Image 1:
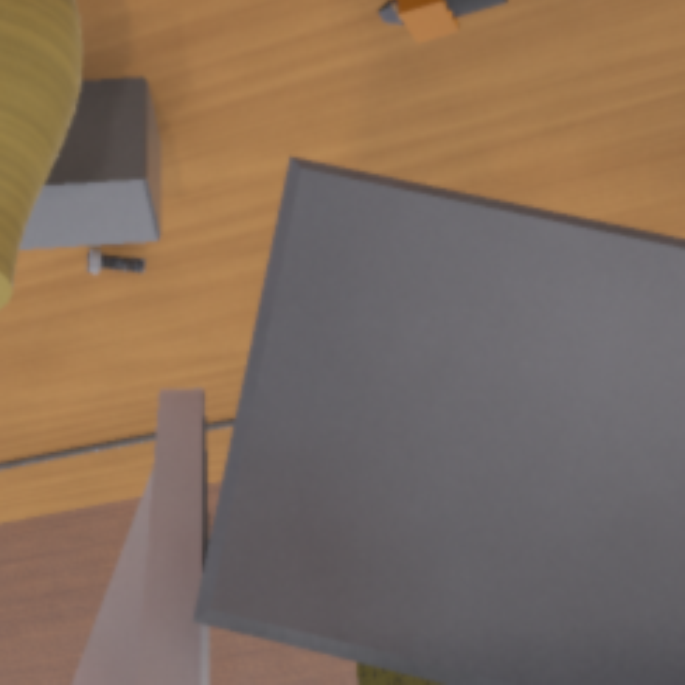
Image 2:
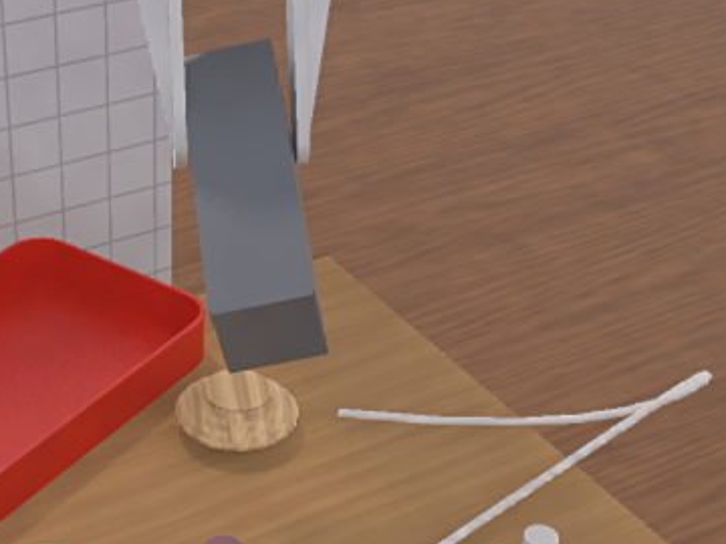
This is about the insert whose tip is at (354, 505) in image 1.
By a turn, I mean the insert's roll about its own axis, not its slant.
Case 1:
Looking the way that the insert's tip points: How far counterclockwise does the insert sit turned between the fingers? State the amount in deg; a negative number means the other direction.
-14

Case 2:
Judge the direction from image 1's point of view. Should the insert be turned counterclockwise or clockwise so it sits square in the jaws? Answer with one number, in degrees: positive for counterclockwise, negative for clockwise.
14

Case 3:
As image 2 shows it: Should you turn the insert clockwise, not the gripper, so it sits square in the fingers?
yes

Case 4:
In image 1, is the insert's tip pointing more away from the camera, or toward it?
away

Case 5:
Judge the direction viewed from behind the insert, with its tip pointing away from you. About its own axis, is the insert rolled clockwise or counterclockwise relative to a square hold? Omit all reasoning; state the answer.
clockwise
